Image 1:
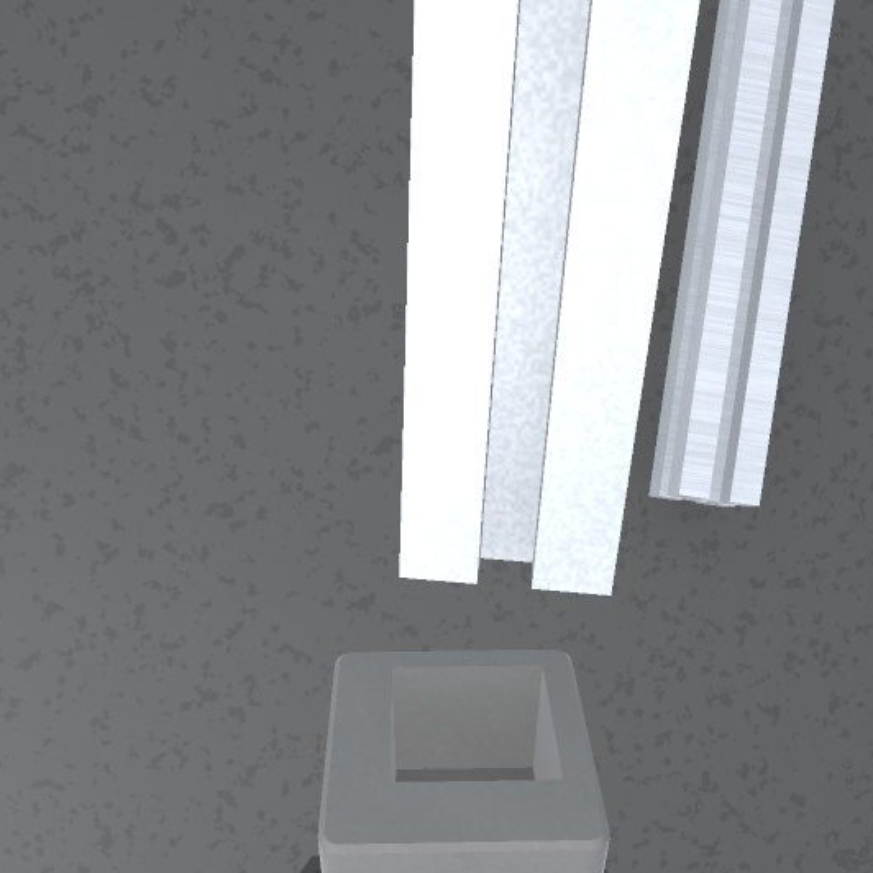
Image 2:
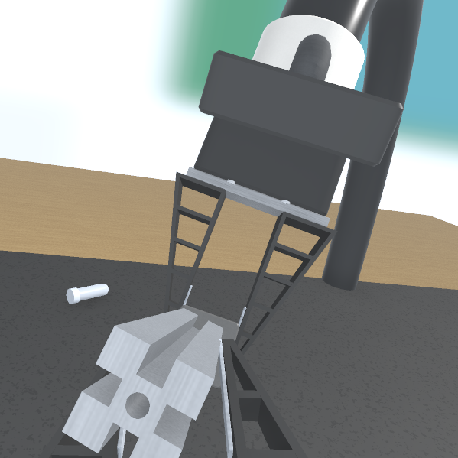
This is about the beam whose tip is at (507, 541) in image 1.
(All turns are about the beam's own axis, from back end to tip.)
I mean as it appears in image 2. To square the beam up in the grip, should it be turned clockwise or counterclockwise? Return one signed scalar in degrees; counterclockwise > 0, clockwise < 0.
25.1
